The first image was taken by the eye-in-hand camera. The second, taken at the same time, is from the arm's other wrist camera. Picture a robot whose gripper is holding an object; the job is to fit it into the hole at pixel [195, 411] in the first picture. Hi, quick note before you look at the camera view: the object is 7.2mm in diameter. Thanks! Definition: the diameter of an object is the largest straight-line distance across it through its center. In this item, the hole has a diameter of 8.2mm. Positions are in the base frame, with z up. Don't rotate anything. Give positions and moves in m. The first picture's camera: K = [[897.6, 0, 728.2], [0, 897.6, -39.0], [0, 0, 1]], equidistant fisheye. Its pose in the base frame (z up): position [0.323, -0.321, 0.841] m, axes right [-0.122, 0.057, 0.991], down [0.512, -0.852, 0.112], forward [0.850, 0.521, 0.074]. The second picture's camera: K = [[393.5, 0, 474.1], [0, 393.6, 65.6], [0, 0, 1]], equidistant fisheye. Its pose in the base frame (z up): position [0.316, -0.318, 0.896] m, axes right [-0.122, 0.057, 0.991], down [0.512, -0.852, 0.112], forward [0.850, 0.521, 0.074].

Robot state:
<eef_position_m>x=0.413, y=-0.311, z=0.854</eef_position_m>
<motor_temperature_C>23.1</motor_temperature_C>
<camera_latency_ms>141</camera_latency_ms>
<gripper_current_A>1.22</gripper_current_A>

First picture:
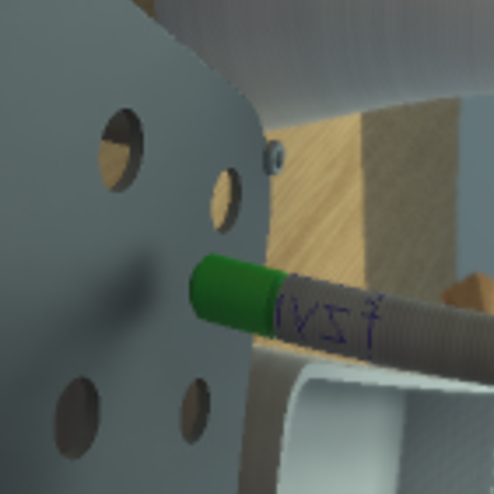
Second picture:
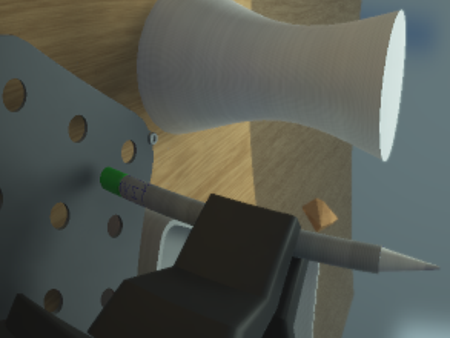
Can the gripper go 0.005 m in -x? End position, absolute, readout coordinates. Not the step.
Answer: x=0.408, y=-0.311, z=0.854
